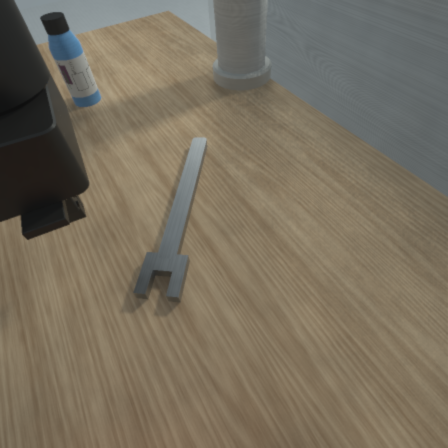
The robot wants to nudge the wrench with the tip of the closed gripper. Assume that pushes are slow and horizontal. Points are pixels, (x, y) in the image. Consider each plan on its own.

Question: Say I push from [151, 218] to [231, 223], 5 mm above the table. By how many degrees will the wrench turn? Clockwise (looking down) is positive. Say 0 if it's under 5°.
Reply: -34

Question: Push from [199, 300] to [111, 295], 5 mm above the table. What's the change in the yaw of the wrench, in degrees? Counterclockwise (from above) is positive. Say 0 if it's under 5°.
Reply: -26

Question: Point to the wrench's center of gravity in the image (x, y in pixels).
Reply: [181, 210]

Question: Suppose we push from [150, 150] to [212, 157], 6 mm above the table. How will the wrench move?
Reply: It slides, and turns clockwise by about 15° (seen from above).

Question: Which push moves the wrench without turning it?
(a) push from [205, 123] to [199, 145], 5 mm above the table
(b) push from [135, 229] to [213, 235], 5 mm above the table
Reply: (a)

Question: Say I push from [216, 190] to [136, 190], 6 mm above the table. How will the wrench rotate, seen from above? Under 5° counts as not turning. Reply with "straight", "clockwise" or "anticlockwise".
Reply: anticlockwise

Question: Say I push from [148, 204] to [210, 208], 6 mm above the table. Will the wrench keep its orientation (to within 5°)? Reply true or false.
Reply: false

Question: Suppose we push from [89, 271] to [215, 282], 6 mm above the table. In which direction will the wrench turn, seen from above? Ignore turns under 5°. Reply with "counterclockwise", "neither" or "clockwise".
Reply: counterclockwise

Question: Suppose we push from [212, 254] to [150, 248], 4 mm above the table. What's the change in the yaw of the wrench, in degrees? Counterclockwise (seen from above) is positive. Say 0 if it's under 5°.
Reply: -20

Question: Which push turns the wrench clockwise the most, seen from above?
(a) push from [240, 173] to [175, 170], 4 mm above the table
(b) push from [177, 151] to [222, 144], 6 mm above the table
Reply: (b)

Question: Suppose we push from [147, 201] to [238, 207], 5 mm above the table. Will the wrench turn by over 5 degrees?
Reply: Yes
